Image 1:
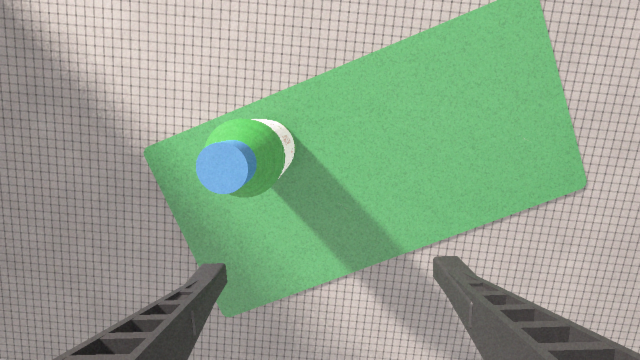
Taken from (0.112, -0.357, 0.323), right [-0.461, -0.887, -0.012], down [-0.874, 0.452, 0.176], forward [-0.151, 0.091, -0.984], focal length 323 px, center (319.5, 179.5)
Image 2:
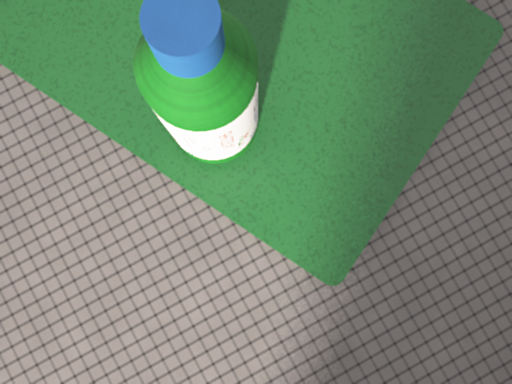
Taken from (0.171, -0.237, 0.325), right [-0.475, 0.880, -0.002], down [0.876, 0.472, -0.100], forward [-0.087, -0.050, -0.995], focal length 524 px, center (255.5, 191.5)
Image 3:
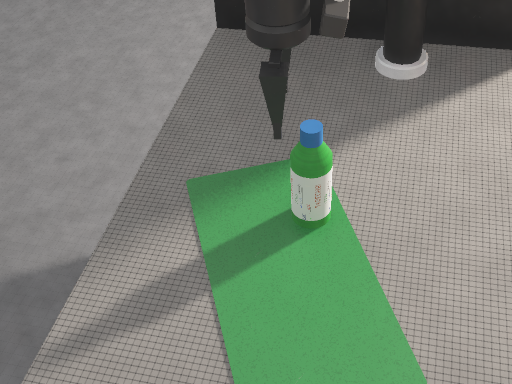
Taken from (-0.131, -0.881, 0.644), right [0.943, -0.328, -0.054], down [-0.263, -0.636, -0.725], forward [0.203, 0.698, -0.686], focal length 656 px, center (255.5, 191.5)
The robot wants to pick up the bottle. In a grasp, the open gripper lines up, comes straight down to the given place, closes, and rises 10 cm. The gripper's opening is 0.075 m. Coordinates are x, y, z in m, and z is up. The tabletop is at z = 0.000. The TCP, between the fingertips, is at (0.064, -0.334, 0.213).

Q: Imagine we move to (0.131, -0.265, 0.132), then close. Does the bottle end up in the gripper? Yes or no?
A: No

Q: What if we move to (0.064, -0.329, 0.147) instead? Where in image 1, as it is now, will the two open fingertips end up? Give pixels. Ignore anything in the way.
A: (252, 224) and (385, 219)

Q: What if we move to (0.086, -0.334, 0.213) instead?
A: (196, 222) and (407, 215)
